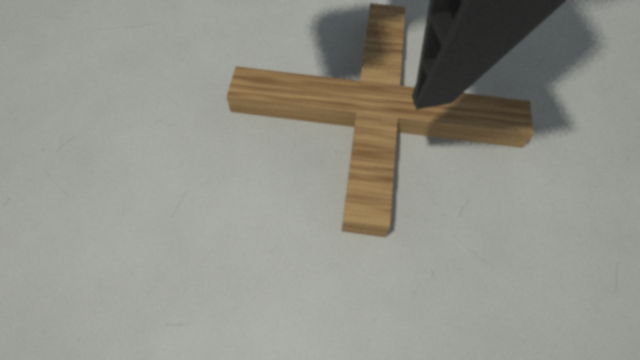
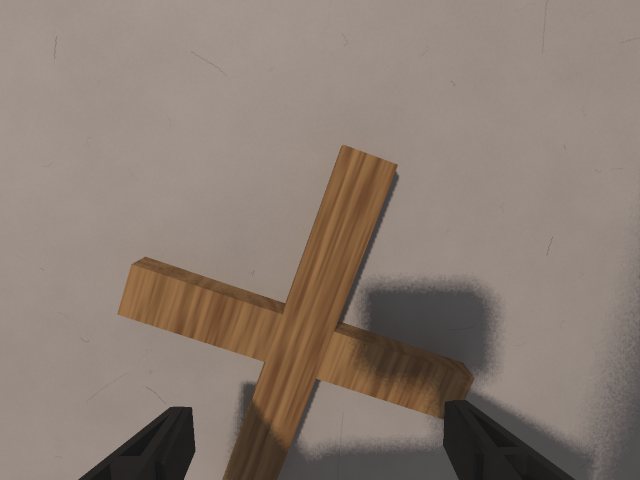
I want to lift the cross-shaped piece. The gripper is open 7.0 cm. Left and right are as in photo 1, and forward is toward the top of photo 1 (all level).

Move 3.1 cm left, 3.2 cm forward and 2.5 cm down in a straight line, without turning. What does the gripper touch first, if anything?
Nothing
